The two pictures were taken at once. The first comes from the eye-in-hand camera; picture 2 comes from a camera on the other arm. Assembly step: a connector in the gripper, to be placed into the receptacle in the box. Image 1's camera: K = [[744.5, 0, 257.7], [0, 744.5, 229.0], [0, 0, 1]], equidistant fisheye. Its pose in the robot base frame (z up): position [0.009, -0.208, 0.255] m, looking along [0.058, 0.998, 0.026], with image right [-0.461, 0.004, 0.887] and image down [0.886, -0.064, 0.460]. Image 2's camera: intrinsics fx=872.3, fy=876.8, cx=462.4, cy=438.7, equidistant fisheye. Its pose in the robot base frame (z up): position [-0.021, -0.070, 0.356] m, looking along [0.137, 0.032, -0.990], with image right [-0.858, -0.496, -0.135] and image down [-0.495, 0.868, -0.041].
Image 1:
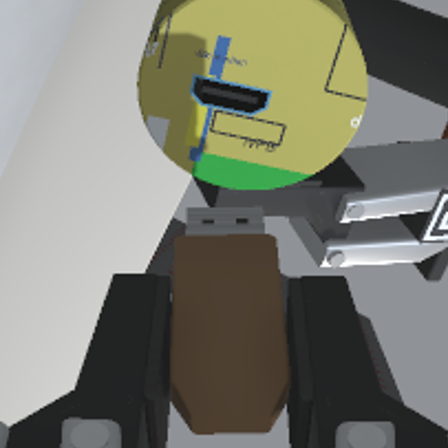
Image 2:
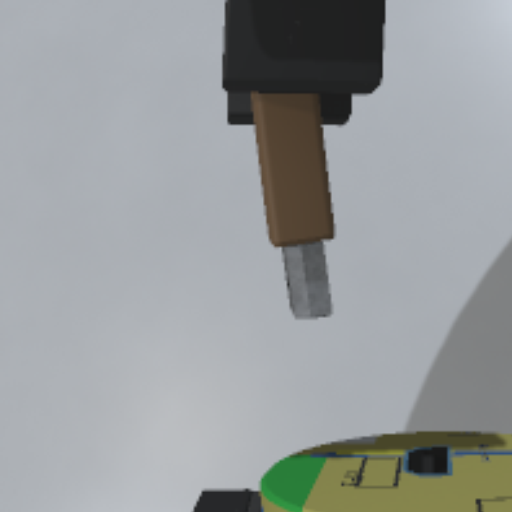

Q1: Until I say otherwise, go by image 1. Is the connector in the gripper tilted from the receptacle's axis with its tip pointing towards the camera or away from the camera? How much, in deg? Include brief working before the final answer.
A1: Tip at [224, 215]
30 mm back along its center line: [228, 340]
If it were straight, that would be at [220, 325]
The difference has a component of 15.7 px away from the camera
At about 4.66 px/mm, that's 15.7 / 4.66 = 3.4 mm
Its rear end leans asin(3.4 / 30) = 7° that way, so its tip points towards the camera
Final answer: towards, 7 degrees

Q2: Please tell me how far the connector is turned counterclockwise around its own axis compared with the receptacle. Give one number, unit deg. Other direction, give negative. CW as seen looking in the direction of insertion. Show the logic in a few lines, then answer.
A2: Across its tip, its midline runs from [186, 215] to [262, 215]
Matched to the receptacle, that would run from [187, 209] to [261, 221]
So it's rolled about 12° counterclockwise
Final answer: 12

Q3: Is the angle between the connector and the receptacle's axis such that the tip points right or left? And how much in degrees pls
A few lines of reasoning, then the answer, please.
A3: Tip at [224, 215]
30 mm back along its center line: [228, 340]
If it were straight, that would be at [220, 325]
The difference has a component of 8.0 px right
At about 6.44 px/mm, that's 8.0 / 6.44 = 1.2 mm
Its rear end leans asin(1.2 / 30) = 2° that way, so its tip points left
Final answer: left, 2 degrees

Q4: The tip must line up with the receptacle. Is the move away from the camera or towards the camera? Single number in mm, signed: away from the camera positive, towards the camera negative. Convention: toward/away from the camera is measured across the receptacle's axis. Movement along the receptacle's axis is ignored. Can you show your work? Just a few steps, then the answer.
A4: Image 1: tip at [224, 215], receptacle at [229, 96]
Image 2: tip at [310, 312], receptacle at [427, 460]
Let g be the gap along the axis, d the offset away from image 1's camera, and s the offset to the right in image 1
s ≈ -0.1 mm
In image 1 it looks 22.0 mm out along the axis: 0.43 g + 0.9 d = 22.0
In image 2 it looks 18.9 mm out along the axis: 0.97 g - 0.04 d - 0.24 s = 18.9
Solving: g = 20.1 mm, d = 14.9 mm
Final answer: -14.9
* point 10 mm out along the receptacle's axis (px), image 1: [228, 119]
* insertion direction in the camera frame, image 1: [-0.02, -0.58, 0.81]
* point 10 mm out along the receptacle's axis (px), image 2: [426, 385]
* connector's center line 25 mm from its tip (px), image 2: [284, 115]
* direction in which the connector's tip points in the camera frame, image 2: [0.11, 0.95, 0.28]
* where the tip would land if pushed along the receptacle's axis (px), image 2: [316, 467]
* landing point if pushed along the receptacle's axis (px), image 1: [226, 160]

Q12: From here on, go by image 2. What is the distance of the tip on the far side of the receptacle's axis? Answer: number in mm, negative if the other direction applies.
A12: -1.6

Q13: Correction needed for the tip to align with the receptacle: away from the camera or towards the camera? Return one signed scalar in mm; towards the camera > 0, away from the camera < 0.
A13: -1.6
